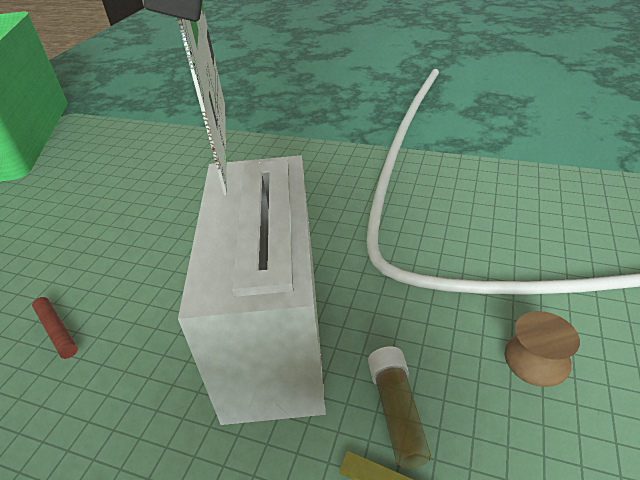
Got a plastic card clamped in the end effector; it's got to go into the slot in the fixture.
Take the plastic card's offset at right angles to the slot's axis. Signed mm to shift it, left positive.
-8.7 mm
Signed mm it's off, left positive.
8.7 mm
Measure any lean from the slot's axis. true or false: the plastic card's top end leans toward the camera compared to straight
true
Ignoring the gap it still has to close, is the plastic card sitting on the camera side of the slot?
No
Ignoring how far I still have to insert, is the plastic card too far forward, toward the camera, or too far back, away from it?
It's too far back.
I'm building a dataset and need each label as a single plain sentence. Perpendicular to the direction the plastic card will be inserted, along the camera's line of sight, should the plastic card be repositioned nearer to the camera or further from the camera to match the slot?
It should be repositioned nearer to the camera.
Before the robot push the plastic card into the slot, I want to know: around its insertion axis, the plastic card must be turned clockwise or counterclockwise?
Clockwise
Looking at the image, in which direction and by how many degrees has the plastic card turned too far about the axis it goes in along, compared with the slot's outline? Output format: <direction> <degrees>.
counterclockwise 4.4
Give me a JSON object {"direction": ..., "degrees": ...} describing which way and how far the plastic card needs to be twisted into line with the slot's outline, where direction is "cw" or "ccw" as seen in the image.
{"direction": "cw", "degrees": 4.4}
